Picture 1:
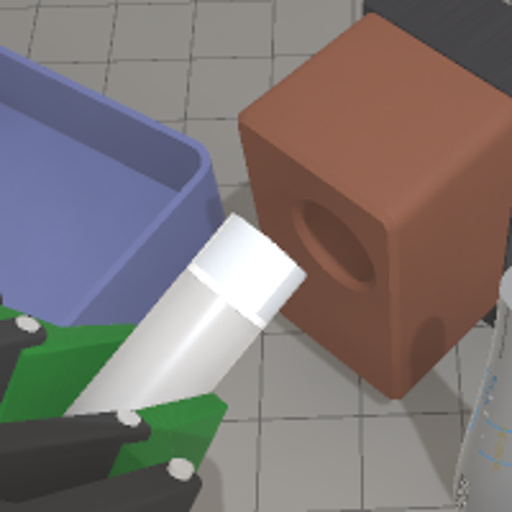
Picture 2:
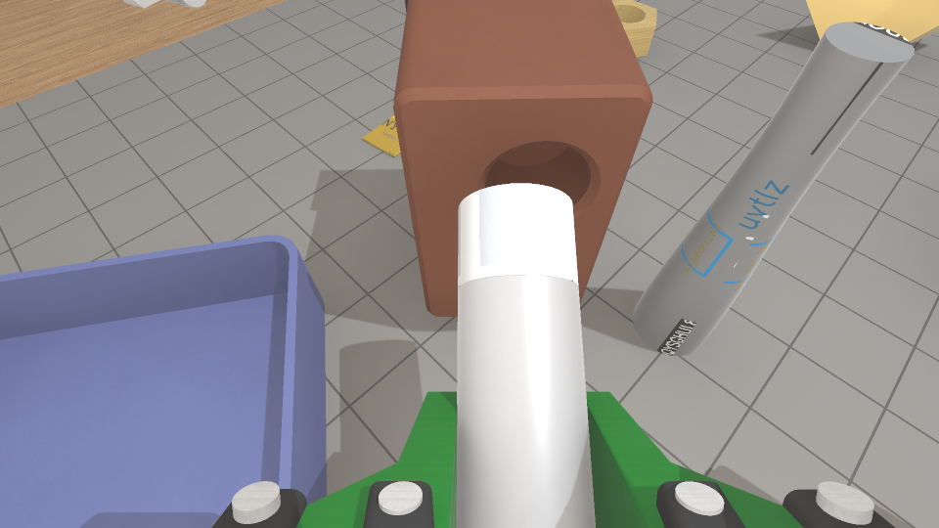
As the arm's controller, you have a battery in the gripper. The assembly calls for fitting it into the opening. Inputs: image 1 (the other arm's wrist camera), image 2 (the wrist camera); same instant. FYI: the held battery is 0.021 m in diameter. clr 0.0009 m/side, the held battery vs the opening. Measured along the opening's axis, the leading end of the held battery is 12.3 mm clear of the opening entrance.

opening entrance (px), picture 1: (333, 247)
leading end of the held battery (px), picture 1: (270, 244)
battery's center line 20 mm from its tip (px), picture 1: (211, 314)
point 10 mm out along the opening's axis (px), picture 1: (302, 274)
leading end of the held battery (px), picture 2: (514, 207)
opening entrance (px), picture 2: (538, 190)
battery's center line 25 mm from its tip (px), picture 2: (519, 343)
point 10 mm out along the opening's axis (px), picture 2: (543, 225)
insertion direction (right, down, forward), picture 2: [-0.01, -0.81, 0.59]
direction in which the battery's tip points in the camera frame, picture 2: [0.00, -0.96, 0.29]
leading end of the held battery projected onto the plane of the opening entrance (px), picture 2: (510, 162)
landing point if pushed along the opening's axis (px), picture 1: (309, 210)

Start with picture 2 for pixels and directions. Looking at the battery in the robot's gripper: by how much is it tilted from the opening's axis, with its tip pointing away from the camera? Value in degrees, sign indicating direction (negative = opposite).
-19

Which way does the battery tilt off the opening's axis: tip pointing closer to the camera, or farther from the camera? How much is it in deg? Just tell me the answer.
19 degrees closer

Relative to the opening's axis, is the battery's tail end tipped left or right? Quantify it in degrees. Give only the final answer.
4 degrees left

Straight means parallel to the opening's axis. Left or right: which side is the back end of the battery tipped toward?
Left

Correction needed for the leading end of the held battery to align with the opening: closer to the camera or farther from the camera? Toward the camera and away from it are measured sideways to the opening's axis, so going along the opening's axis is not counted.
farther

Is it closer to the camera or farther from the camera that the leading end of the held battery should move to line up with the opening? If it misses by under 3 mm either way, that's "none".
farther
